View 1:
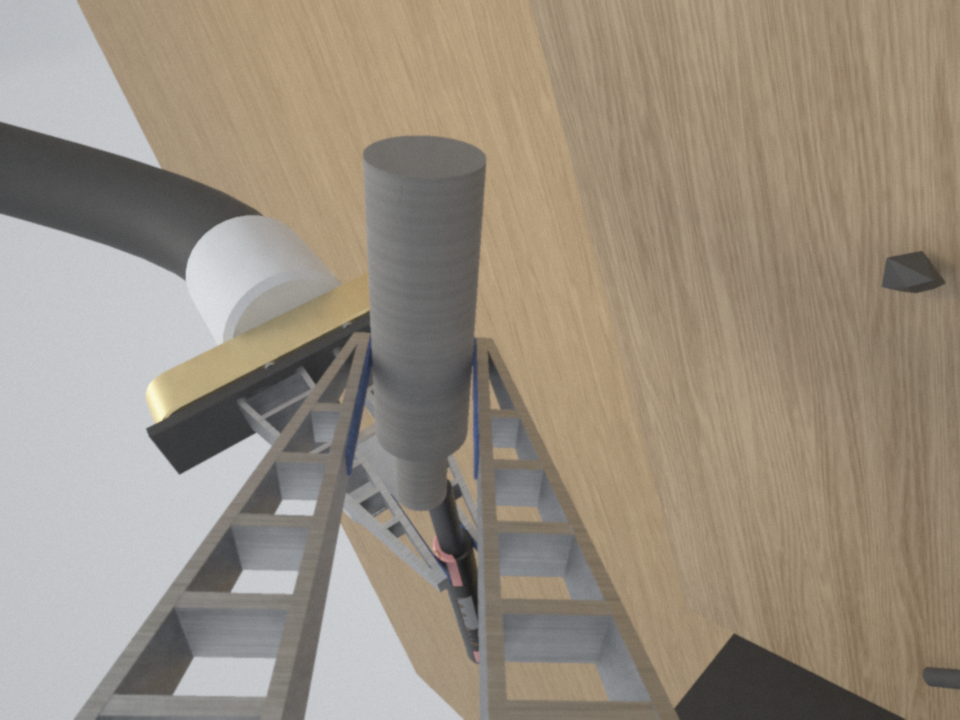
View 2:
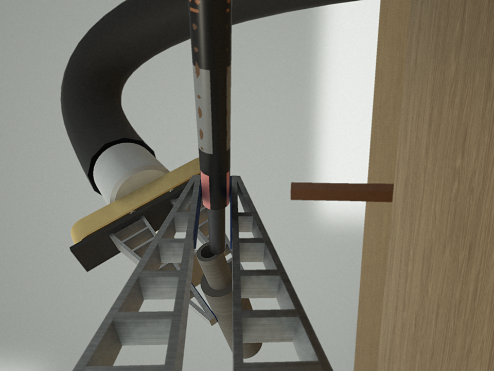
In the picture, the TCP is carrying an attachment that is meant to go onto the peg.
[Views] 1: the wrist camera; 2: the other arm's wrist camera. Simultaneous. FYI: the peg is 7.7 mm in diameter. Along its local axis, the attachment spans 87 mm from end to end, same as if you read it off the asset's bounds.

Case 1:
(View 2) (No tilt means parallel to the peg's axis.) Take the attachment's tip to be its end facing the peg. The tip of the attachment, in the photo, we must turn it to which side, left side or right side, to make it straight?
right
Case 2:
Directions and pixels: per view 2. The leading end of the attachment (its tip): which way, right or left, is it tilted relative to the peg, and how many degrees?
Left, 13.6°
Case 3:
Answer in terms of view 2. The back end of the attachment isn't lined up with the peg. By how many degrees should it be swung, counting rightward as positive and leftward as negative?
-13.6°
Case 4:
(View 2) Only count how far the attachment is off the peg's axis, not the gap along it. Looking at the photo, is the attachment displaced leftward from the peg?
Yes
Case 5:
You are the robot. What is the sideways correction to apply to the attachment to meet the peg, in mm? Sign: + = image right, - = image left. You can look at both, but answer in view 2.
+4.2 mm
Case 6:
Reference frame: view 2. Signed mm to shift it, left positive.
-4.2 mm
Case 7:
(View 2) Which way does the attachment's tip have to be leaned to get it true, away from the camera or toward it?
Toward
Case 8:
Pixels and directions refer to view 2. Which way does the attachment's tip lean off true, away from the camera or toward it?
Away
